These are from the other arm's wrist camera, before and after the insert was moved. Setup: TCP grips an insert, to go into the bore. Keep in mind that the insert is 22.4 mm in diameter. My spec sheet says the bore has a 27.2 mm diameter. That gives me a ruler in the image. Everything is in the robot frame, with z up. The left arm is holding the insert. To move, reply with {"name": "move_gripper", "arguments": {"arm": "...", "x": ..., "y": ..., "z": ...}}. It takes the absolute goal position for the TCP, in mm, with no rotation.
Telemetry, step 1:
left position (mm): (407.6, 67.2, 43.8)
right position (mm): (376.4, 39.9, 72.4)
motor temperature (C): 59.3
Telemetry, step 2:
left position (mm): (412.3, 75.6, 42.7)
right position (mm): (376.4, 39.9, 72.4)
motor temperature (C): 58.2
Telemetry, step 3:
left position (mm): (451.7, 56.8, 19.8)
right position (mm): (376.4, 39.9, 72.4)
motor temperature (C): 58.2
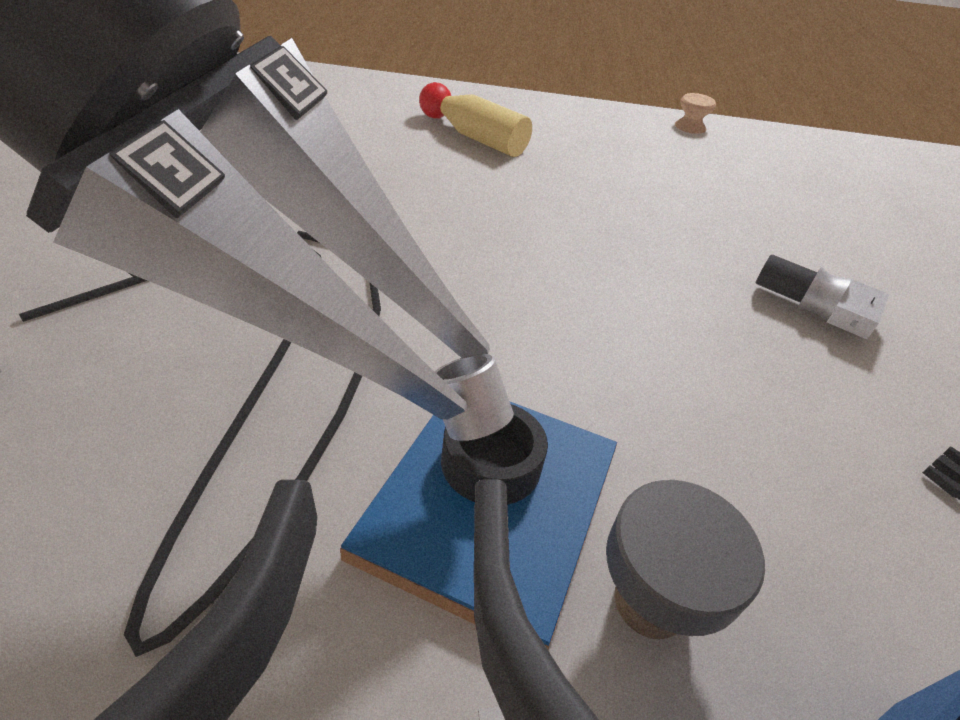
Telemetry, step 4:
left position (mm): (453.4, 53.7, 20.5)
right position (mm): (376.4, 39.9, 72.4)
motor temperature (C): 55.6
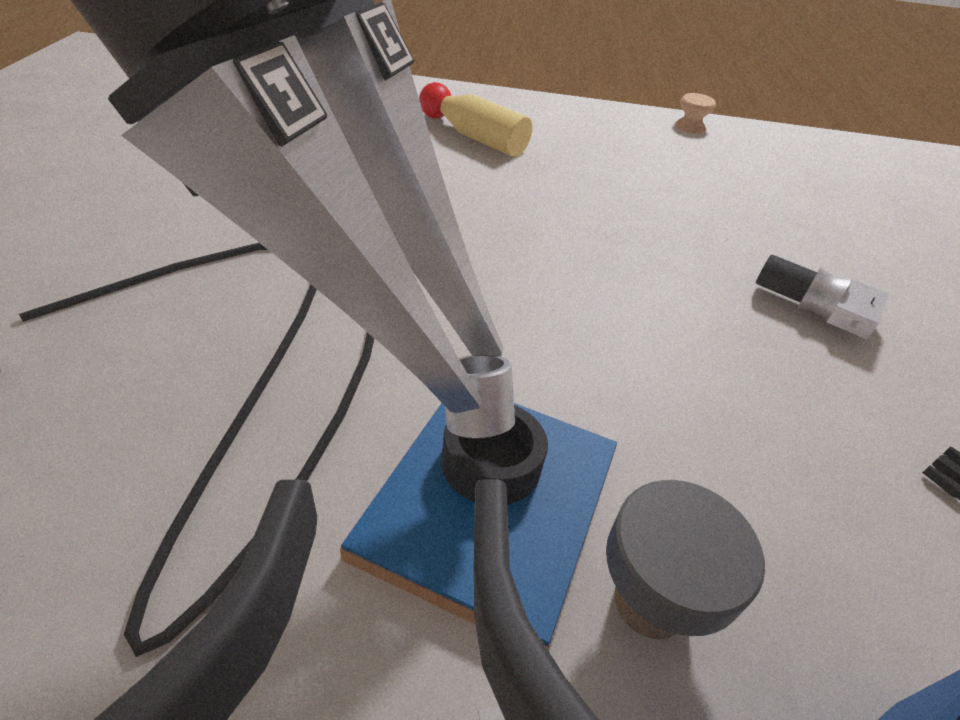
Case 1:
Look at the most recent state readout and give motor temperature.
55.6 C
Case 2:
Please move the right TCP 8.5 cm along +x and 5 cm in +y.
{"name": "move_gripper", "arguments": {"arm": "right", "x": 461.4, "y": 89.9, "z": 72.4}}
